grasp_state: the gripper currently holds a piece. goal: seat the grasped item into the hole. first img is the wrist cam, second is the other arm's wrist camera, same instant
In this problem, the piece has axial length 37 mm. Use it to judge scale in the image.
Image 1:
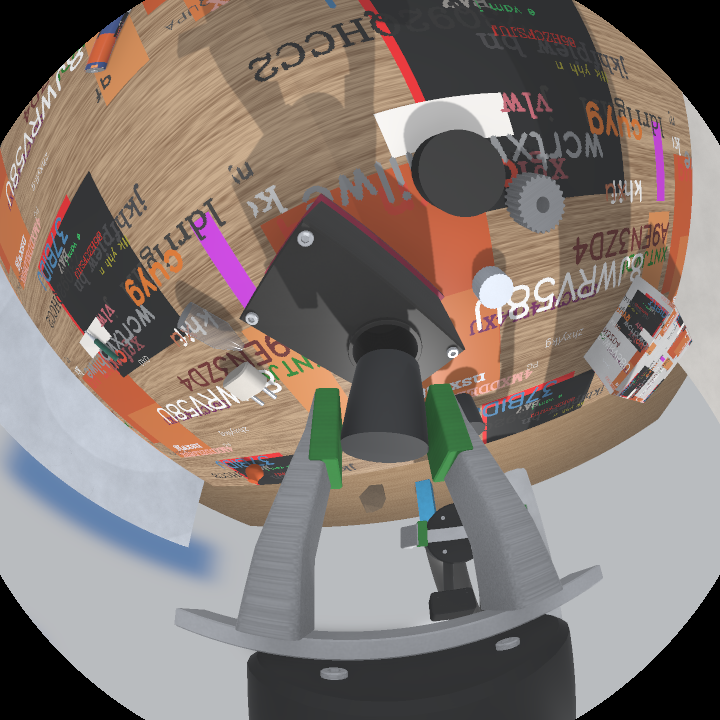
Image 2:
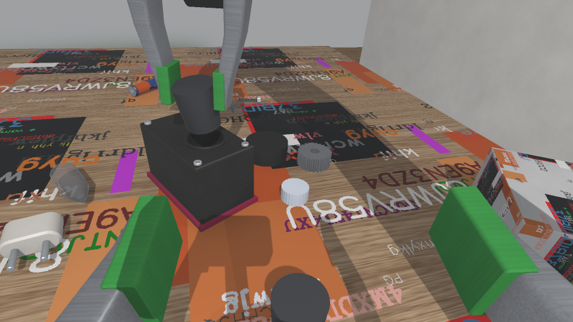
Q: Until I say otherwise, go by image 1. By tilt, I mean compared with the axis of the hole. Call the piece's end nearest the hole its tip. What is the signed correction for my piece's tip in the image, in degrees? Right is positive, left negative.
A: -8°

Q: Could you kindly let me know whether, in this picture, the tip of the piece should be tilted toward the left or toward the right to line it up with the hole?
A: The tip should be tilted toward the left.

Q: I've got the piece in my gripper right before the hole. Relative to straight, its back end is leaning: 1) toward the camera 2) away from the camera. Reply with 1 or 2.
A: 2
